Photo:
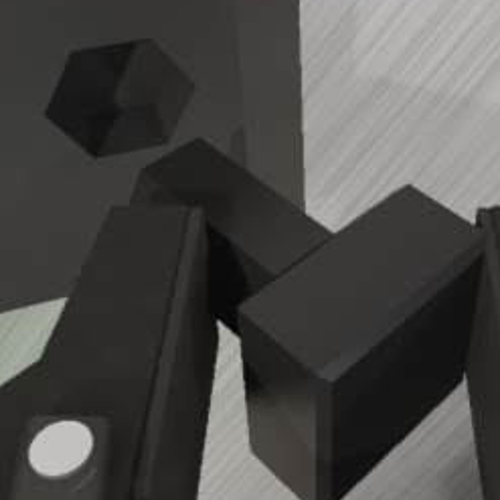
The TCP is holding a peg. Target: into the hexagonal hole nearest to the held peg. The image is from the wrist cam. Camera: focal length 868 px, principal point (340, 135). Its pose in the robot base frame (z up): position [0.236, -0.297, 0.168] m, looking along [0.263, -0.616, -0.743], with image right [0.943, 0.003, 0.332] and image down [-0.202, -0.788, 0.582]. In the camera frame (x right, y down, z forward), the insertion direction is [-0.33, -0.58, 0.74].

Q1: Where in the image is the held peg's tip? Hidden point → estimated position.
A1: (172, 194)
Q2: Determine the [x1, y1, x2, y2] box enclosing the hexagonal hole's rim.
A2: [47, 39, 193, 157]
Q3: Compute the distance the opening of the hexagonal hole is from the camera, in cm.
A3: 11.6 cm
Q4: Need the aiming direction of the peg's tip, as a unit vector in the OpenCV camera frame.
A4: [-0.72, -0.45, 0.53]
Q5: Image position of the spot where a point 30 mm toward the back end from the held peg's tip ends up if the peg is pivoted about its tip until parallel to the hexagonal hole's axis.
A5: (231, 390)
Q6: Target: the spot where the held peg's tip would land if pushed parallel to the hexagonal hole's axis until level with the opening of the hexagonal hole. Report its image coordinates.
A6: (153, 131)
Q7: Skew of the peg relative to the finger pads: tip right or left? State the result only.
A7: left
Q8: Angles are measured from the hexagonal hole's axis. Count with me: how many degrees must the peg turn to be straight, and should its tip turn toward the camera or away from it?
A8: 4 degrees, away from the camera.
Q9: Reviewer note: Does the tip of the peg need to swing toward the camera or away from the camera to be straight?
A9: The tip needs to swing 4° away from the camera.
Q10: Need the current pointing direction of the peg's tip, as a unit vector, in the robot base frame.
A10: [-0.44, 0.02, -0.90]
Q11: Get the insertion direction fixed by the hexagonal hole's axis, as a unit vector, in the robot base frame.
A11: [0.00, 0.00, -1.00]
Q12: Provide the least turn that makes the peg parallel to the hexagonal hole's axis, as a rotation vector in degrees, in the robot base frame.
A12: [-1, -26, 0]
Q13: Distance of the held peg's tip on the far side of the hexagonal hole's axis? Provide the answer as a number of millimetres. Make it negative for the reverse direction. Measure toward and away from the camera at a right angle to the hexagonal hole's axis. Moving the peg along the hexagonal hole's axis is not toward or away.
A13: 6
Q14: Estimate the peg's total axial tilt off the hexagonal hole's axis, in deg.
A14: 26°
